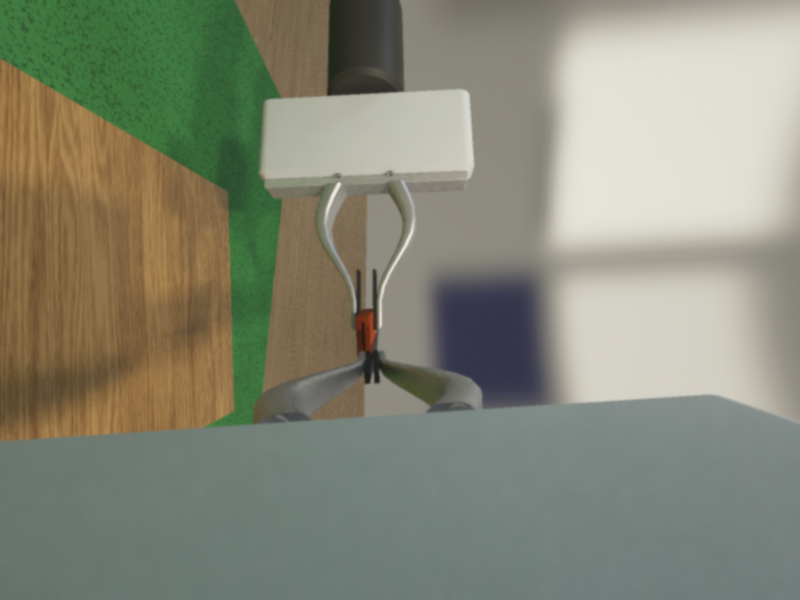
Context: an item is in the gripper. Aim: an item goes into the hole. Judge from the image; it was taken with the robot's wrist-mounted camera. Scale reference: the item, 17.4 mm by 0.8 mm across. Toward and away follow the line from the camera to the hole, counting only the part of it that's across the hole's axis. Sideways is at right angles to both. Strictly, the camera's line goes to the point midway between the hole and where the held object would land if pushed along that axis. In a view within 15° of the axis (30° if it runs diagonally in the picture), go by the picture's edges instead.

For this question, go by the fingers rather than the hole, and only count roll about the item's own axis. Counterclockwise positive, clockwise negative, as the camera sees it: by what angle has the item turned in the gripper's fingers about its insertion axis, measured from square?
-6°
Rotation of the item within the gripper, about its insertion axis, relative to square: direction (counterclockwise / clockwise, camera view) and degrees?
clockwise, 6°
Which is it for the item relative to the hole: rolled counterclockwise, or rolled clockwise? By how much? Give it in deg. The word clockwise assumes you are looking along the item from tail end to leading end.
clockwise, 6°
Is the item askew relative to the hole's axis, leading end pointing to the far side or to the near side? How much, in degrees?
far side, 2°
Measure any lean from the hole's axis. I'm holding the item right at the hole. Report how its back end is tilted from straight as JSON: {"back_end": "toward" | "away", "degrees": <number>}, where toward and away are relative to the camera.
{"back_end": "toward", "degrees": 2}
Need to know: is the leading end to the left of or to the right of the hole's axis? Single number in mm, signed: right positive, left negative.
9
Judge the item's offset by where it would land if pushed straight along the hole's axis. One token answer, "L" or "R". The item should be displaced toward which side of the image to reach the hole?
L
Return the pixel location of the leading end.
(377, 344)
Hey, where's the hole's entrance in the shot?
(363, 338)
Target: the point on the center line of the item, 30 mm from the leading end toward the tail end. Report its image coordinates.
(372, 360)
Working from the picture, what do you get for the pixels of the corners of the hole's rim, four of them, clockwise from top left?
(360, 322), (364, 322), (365, 353), (362, 353)
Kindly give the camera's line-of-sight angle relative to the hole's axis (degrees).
17°
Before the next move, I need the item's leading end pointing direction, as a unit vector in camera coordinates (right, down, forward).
[0.01, -0.12, 0.99]
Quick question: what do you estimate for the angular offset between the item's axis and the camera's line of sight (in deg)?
15°
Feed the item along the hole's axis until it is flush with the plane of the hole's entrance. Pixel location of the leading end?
(378, 341)
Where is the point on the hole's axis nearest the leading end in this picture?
(361, 341)
